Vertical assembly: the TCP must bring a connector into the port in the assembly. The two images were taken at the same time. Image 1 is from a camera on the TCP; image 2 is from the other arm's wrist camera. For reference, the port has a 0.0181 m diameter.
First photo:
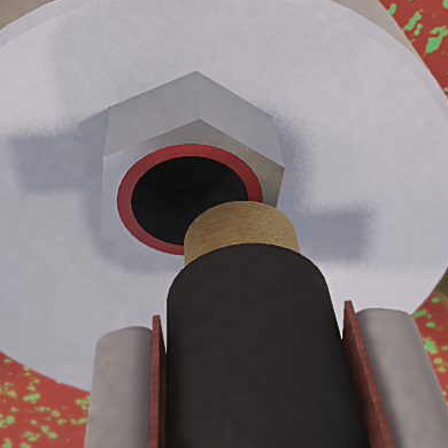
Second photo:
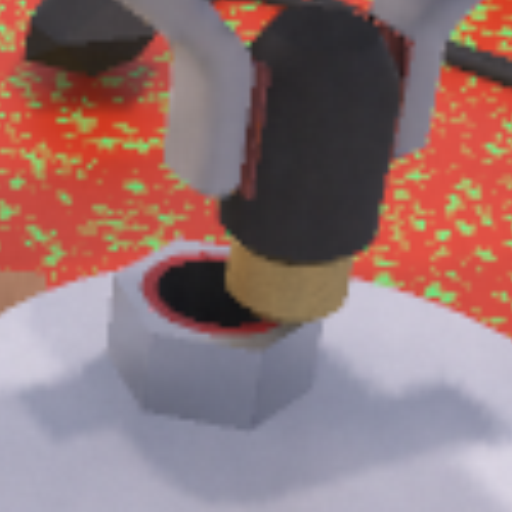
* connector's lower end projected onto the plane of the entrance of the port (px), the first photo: (238, 229)
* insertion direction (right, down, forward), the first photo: [-0.02, -0.53, 0.85]

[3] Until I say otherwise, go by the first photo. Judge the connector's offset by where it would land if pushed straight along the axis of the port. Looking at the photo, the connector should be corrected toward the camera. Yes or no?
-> Yes

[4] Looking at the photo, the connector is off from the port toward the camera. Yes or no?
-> No
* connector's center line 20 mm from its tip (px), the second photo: (302, 182)
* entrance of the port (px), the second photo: (218, 292)
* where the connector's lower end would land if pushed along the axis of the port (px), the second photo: (283, 304)
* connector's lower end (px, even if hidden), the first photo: (238, 232)

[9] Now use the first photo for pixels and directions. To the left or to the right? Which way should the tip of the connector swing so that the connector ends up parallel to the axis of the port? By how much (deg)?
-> 0.0 degrees
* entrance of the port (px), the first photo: (189, 202)
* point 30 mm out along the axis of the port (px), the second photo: (241, 112)
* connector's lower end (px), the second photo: (283, 301)
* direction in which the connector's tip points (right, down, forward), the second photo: [-0.02, 0.87, 0.49]

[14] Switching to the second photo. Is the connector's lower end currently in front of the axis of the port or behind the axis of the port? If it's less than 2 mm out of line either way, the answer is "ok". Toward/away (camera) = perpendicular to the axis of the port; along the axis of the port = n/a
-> ok

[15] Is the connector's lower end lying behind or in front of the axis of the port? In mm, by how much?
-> 0.6 mm in front

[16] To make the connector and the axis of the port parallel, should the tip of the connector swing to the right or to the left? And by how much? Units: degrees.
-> 0.0 degrees
